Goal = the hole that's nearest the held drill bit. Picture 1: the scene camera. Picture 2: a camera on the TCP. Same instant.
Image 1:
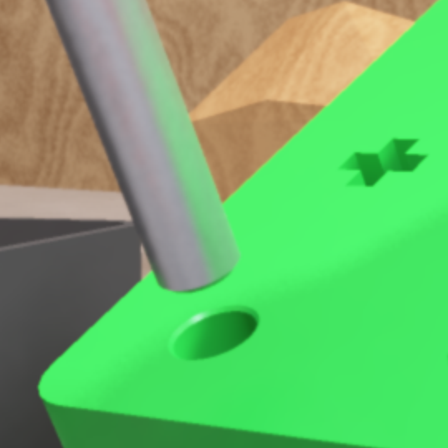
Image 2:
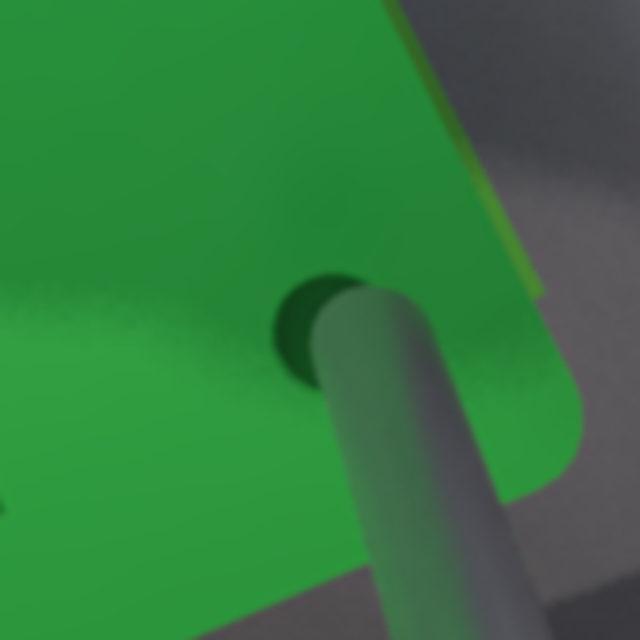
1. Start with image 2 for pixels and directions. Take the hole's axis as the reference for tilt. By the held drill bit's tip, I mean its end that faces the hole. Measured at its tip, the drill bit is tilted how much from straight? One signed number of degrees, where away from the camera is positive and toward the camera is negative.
-2°

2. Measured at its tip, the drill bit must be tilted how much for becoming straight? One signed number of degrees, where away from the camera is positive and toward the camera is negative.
+2°

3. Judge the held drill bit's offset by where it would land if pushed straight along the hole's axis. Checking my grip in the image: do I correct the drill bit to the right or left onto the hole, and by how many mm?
Left, 2.3 mm

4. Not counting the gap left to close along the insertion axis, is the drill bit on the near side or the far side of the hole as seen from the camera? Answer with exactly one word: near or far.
near

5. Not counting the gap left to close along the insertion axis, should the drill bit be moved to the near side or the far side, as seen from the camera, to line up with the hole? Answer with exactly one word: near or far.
far

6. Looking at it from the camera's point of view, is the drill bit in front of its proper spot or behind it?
front
